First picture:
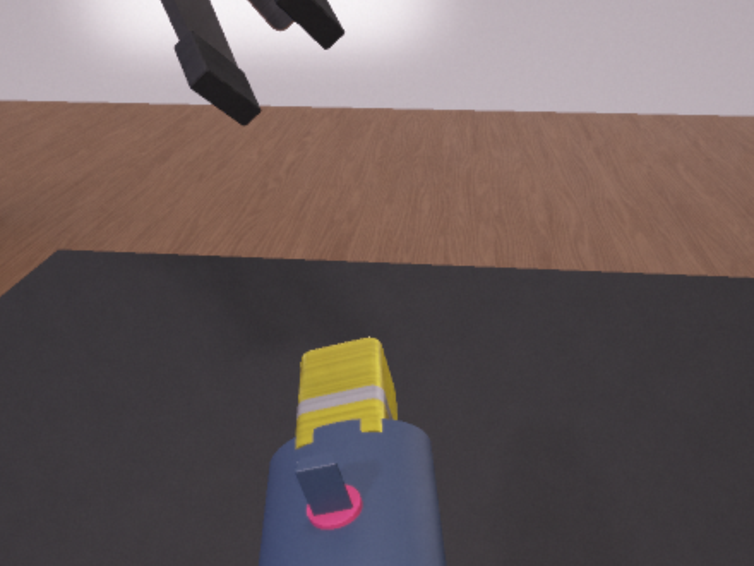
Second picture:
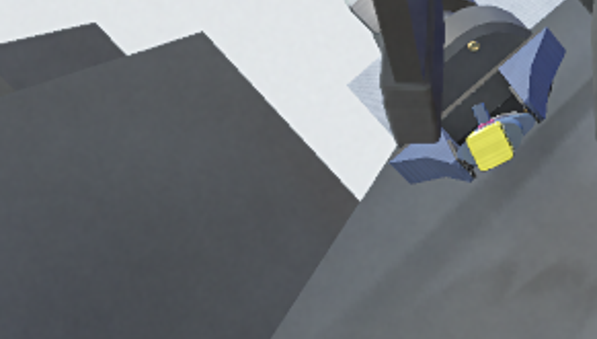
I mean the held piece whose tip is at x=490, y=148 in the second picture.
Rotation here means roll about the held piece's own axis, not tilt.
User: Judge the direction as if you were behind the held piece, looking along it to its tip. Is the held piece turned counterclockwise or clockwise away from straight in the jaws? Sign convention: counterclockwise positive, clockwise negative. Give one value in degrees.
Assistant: 15
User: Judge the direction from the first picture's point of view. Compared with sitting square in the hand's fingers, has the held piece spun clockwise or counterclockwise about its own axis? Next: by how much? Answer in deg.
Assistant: Counterclockwise, 15°
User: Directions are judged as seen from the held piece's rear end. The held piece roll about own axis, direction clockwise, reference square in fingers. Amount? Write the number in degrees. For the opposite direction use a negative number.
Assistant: -15
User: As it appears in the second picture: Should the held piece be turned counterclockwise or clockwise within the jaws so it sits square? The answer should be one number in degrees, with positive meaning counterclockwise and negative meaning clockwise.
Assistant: 15
